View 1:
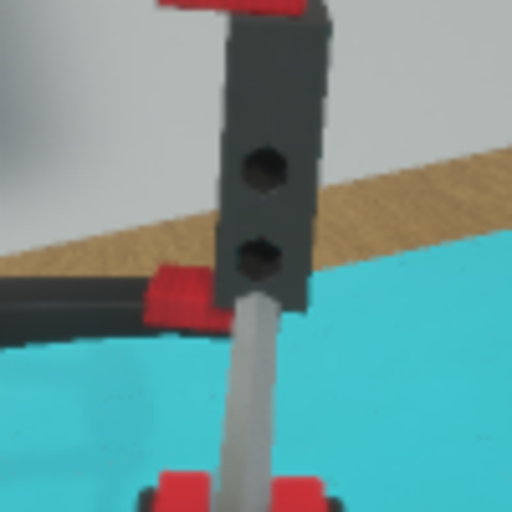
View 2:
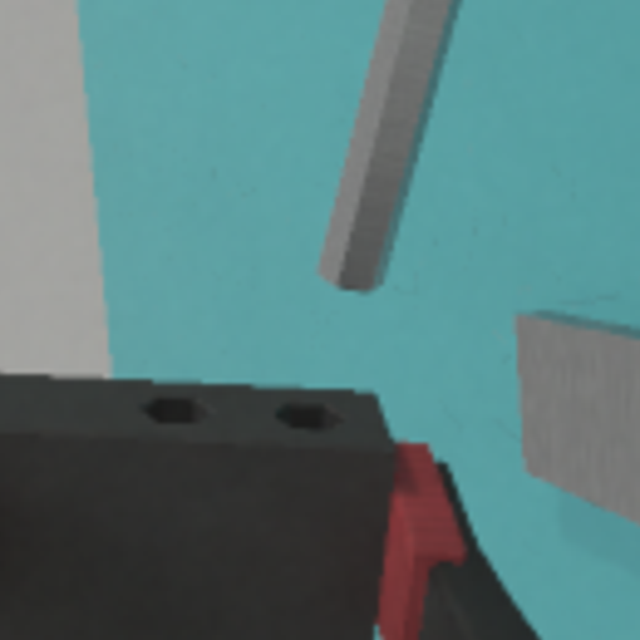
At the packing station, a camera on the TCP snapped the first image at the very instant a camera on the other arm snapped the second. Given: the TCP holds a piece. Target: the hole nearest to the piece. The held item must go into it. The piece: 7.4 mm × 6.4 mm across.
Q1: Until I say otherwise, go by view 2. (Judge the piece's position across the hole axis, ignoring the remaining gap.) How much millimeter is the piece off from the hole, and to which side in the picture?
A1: 3 mm to the right
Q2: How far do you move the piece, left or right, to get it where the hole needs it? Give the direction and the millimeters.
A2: 3 mm left
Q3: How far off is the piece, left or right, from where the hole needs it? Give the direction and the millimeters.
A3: 3 mm right
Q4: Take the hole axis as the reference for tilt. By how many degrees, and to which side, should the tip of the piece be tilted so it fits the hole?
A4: 9° to the right
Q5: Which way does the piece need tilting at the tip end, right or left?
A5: Right
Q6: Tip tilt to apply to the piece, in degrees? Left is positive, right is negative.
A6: -9°
